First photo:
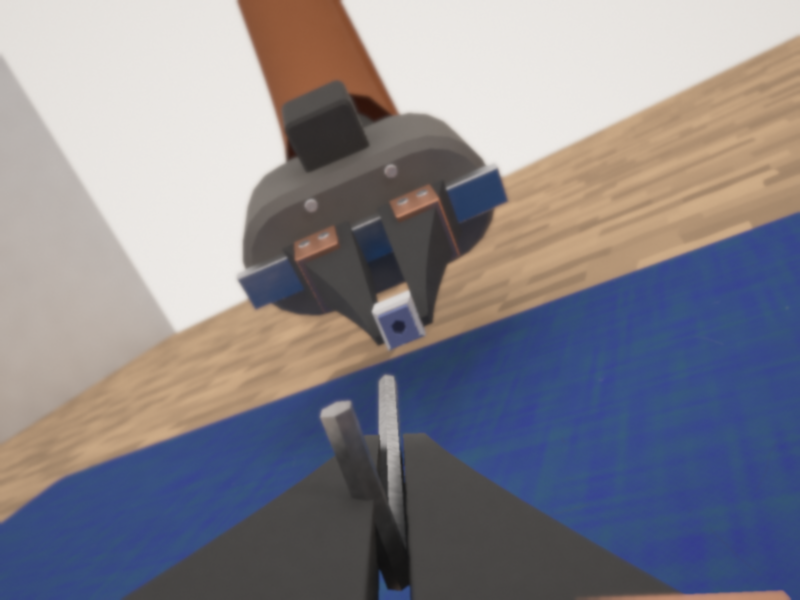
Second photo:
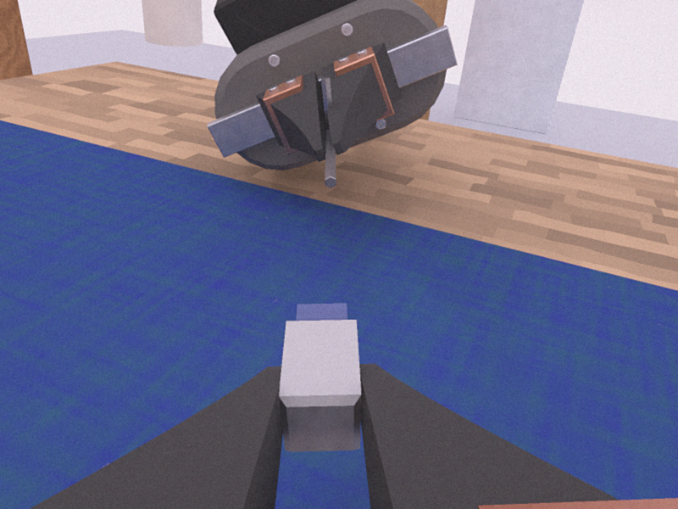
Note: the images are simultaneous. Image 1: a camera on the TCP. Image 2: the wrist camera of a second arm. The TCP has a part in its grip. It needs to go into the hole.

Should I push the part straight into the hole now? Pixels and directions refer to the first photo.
No. Tilt the part's rear end 2° left and 6° up in the image, pivoting on its tip. Turn it 5° counterclockwise, as seen from its rear end. Move the part 1.7 mm right. Then push it straight in.
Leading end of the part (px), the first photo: [387, 382]
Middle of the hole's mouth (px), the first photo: [398, 327]
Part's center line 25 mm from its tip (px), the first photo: [390, 440]
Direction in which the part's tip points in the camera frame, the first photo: [-0.04, -0.24, 0.97]
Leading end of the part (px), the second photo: [330, 182]
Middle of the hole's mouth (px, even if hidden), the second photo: [322, 323]
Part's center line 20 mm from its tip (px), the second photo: [330, 160]
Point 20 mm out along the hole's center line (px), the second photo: [323, 263]
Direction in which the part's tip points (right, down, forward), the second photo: [0.02, 0.47, -0.88]
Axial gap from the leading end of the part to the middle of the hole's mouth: 59.2 mm
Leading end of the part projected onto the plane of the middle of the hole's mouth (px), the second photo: [331, 322]
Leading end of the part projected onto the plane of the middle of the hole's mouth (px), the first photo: [393, 328]

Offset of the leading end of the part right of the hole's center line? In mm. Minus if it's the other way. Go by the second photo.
1.7

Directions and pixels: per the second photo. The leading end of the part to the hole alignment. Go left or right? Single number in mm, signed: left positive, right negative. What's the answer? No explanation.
1.7
